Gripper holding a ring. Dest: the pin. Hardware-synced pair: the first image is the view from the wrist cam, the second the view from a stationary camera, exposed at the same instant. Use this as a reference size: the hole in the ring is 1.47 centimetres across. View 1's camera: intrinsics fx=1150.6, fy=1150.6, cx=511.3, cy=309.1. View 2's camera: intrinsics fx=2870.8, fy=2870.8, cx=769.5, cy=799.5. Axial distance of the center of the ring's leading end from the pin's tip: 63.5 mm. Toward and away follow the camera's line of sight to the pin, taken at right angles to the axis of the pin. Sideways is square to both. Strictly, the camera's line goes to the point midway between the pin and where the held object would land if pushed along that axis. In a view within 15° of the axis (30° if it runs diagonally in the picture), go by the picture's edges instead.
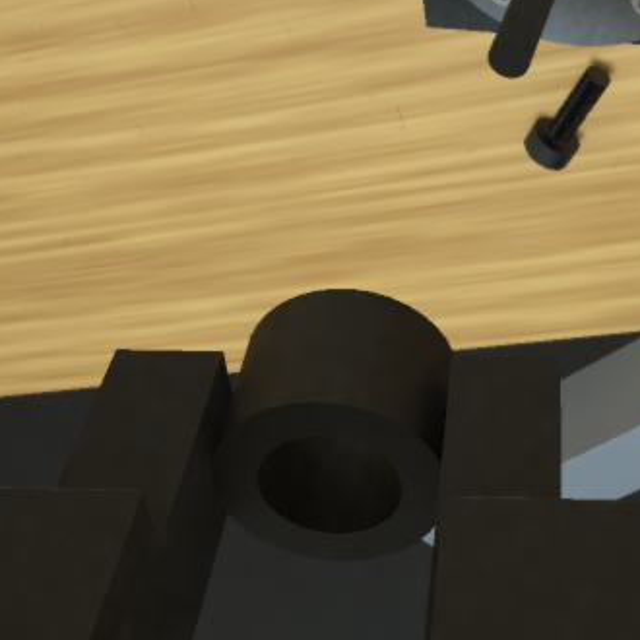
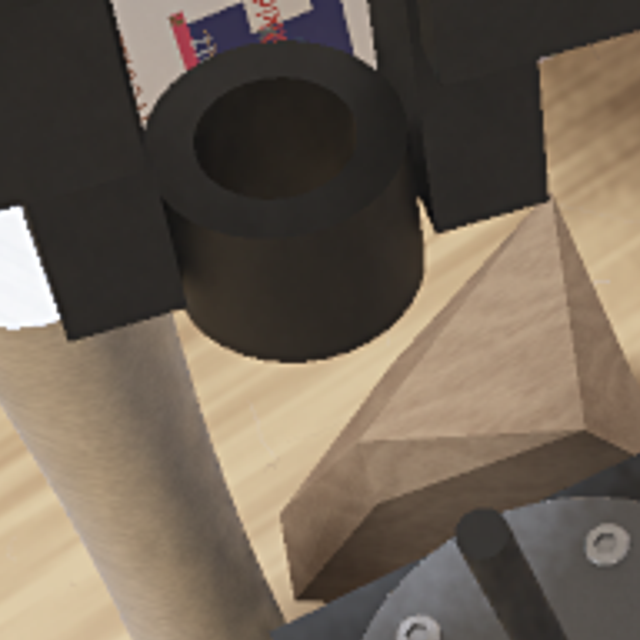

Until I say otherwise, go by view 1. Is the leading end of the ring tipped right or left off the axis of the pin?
Left

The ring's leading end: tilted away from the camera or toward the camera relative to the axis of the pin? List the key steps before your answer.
Leading end at (352, 369)
10 mm back along its center line: (340, 433)
If it were straight, that would be at (323, 439)
The difference has a component of 9.7 px toward the camera
At about 5.11 px/mm, that's 9.7 / 5.11 = 1.9 mm
Its tail end leans asin(1.9 / 10) = 11° that way, so its leading end points away from the camera
=> Away

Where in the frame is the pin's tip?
(508, 60)

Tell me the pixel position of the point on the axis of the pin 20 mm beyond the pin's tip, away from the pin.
(475, 142)

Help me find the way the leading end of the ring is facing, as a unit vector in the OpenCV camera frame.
[0.03, -0.64, 0.77]

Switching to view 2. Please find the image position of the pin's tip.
(481, 533)

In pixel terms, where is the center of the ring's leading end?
(300, 266)

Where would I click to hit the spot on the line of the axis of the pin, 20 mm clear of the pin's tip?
(441, 458)

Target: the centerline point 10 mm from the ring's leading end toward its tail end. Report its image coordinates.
(286, 194)

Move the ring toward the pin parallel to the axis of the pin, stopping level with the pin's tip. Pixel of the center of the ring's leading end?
(453, 537)

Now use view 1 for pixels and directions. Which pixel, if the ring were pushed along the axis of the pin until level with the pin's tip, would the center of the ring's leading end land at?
(488, 52)
